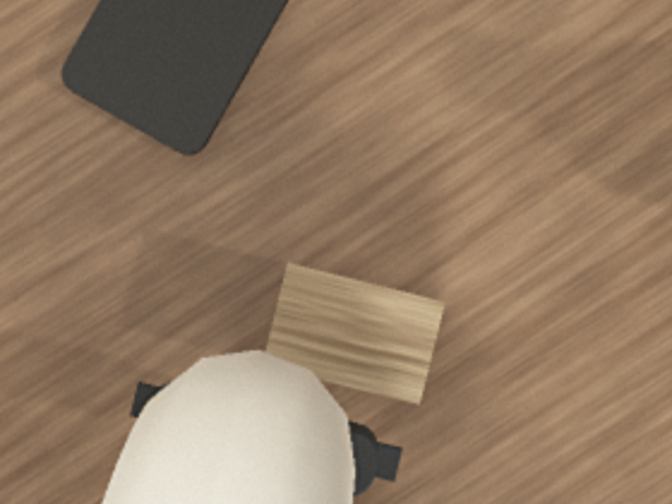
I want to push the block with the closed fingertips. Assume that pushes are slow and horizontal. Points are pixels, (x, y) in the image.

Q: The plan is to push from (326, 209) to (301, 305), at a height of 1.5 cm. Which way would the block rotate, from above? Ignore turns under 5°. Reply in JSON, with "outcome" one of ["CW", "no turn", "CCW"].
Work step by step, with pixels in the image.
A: In the image, it goes mostly down.
The center of mass is at (354, 332).
The push's line passes left of the center of mass.
Pushing down, left of the center of mass, turns it counterclockwise.
Answer: {"outcome": "CCW"}
